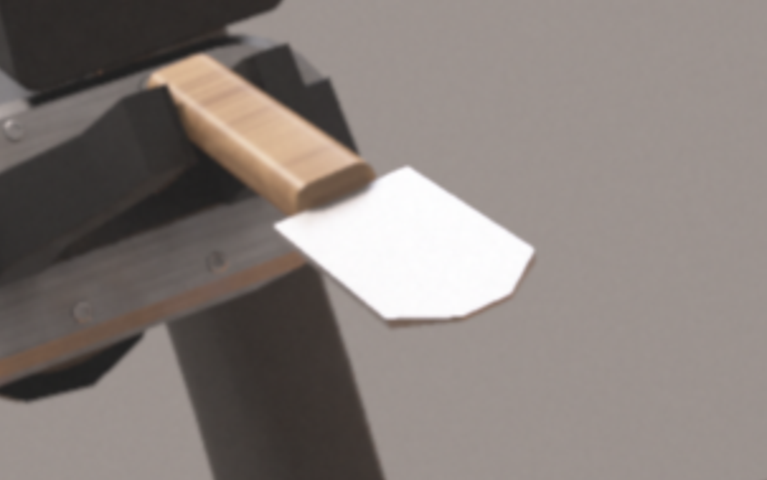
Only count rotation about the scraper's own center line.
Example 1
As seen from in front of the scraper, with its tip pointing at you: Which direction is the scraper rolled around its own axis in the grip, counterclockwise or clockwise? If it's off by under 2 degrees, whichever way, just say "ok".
counterclockwise

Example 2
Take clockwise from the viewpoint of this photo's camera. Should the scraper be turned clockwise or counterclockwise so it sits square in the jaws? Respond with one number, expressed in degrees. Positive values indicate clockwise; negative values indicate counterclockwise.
+6

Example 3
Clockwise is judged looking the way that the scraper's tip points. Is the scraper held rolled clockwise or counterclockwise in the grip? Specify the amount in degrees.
6 degrees clockwise
